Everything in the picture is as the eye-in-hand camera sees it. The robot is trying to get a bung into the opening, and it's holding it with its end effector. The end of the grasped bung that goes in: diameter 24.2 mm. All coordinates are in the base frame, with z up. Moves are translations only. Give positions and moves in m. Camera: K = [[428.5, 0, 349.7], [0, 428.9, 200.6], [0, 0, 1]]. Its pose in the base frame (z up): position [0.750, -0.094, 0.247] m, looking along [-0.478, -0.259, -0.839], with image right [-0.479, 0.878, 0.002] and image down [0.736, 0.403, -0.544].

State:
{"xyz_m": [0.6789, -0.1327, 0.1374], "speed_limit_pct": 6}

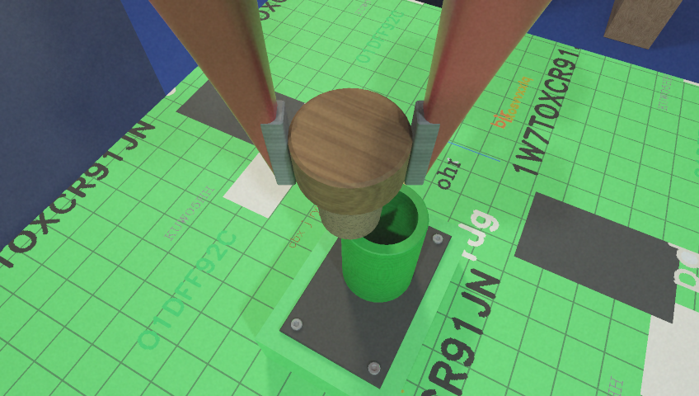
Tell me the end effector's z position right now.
0.1374
